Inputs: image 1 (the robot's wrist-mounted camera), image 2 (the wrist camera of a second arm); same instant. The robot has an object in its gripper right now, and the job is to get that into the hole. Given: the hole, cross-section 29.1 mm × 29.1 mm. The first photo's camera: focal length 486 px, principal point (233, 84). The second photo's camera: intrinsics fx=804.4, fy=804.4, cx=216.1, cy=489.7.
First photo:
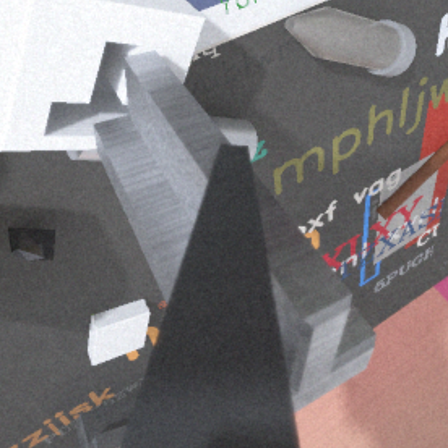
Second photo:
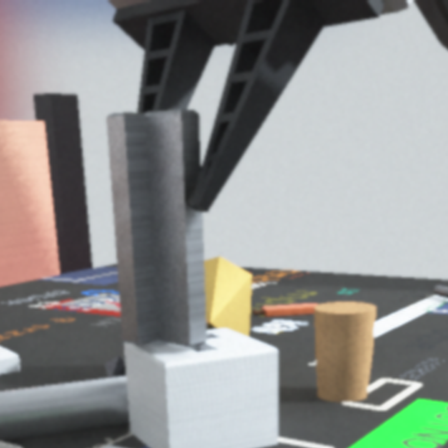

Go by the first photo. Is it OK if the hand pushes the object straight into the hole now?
Not yet. Roll the object 20° clockwise, as seen from its tail end. Shift the object 6.5 mm to the left and 5.2 mm nearer to the camera. Then push it straight in.
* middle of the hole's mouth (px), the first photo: (110, 91)
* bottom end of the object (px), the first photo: (141, 95)
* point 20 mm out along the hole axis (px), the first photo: (135, 134)
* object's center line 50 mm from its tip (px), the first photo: (226, 224)
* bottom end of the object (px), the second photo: (173, 341)
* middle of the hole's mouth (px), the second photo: (193, 343)
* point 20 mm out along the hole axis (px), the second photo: (190, 292)
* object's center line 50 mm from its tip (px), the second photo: (167, 205)
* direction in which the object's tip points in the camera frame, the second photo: [0.03, 0.92, 0.39]
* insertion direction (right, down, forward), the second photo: [0.03, 0.92, 0.39]
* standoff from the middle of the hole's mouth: 1.9 mm
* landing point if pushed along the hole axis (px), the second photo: (174, 346)
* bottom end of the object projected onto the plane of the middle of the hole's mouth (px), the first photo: (138, 92)
